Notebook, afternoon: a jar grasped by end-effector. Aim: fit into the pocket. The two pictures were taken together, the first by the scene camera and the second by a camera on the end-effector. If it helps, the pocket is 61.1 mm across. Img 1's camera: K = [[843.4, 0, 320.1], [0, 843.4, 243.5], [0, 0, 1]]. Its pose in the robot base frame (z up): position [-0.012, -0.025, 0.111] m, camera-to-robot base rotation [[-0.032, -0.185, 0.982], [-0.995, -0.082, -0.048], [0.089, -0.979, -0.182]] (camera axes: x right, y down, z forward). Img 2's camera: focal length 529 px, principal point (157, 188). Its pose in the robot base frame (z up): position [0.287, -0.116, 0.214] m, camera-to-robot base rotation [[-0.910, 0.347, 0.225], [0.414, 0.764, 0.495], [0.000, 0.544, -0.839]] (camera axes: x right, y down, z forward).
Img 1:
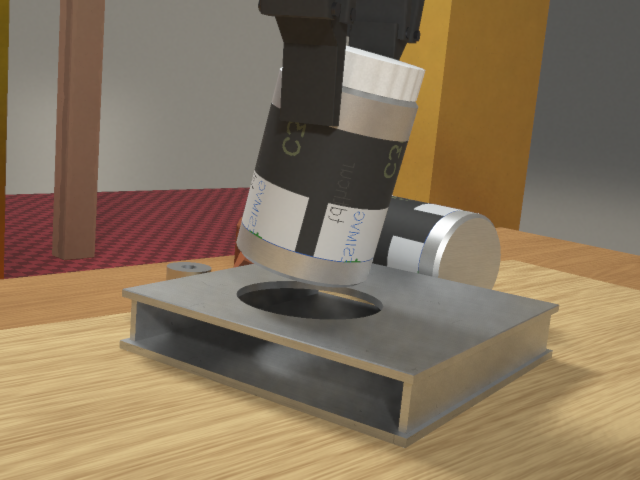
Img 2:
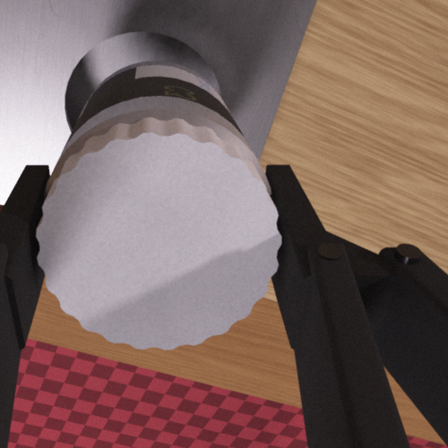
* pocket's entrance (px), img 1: (310, 298)
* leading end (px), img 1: (301, 262)
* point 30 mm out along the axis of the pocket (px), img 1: (316, 227)
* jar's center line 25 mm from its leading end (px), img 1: (317, 204)
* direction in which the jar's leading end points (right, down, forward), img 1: [-0.26, 0.93, 0.26]
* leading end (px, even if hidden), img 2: (155, 136)
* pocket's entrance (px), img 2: (143, 110)
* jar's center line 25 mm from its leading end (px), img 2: (156, 158)
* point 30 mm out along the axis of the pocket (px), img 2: (141, 147)
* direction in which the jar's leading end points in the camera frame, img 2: [-0.01, -0.37, 0.93]
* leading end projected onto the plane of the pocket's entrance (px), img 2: (155, 117)
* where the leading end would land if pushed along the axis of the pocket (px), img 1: (298, 299)
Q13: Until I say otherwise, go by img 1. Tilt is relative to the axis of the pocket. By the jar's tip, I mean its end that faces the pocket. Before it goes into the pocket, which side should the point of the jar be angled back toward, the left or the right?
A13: It should be angled back toward the right.
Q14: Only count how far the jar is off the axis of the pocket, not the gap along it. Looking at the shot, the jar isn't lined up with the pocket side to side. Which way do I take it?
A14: Right
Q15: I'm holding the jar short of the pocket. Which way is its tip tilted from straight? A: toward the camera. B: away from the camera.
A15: B
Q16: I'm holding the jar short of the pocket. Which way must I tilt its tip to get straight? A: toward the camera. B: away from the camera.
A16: A
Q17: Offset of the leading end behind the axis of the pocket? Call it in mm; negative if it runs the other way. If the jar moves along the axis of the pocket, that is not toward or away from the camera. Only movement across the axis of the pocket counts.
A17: -3
